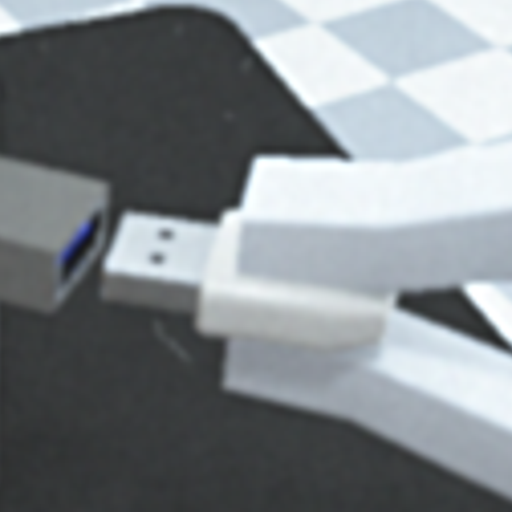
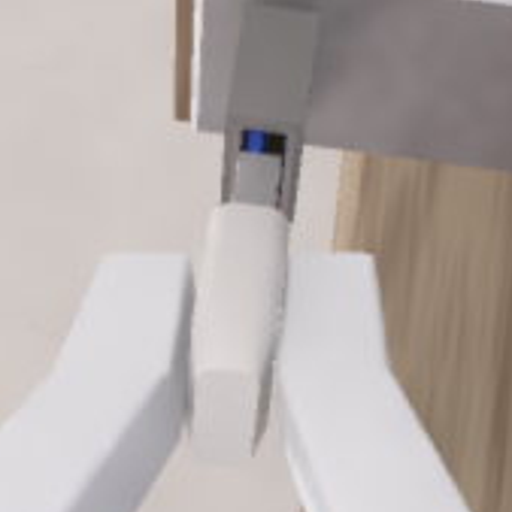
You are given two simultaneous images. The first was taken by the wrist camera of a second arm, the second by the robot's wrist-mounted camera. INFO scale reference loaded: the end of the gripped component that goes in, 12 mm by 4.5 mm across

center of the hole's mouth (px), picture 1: (80, 248)
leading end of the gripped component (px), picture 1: (113, 256)
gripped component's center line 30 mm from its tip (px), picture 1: (362, 293)
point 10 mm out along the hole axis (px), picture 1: (156, 268)
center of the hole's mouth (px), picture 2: (260, 170)
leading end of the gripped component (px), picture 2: (256, 198)
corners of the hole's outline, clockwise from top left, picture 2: (241, 127), (287, 133), (279, 211), (235, 206)
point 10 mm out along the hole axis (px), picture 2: (250, 239)
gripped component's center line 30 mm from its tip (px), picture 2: (228, 392)
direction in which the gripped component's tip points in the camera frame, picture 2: [0.00, -0.65, 0.76]
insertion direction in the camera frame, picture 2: [0.04, -0.78, 0.63]
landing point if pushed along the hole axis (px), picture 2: (261, 169)
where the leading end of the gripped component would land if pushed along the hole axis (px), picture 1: (80, 247)
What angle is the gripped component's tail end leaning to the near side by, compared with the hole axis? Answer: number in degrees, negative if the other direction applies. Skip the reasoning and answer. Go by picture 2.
10.5
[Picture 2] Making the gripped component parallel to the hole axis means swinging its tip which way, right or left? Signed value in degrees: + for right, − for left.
0.0
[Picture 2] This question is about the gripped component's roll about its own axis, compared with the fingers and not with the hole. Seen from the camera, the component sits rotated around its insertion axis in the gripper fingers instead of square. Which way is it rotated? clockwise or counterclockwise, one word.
clockwise
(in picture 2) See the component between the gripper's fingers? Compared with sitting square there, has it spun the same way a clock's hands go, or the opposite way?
It has spun the same way as a clock's hands, by 8.8°.
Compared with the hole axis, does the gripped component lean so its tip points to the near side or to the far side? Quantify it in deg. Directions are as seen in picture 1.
near side, 8.9°
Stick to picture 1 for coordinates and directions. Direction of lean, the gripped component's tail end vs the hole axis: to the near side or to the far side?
far side
